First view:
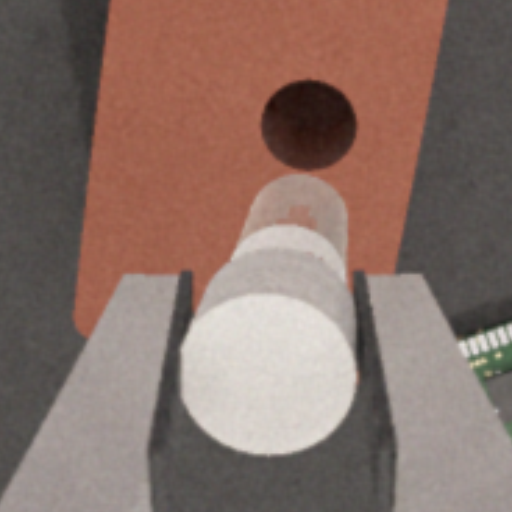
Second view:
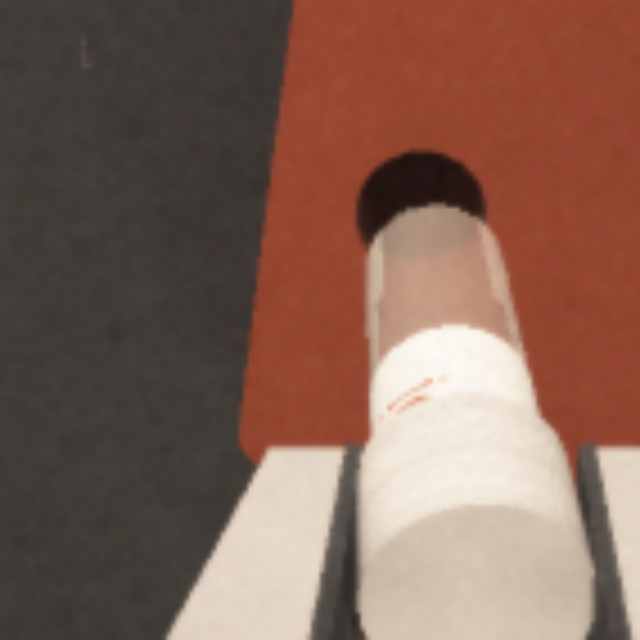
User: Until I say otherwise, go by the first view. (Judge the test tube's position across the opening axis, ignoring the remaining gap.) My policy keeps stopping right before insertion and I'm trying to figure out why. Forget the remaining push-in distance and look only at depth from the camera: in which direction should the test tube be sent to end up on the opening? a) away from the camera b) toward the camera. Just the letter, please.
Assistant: b
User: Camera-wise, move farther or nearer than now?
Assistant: Nearer
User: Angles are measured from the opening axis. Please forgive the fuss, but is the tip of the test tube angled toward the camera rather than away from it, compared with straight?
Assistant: No
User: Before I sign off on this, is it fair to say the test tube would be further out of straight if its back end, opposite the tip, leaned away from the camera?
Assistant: No
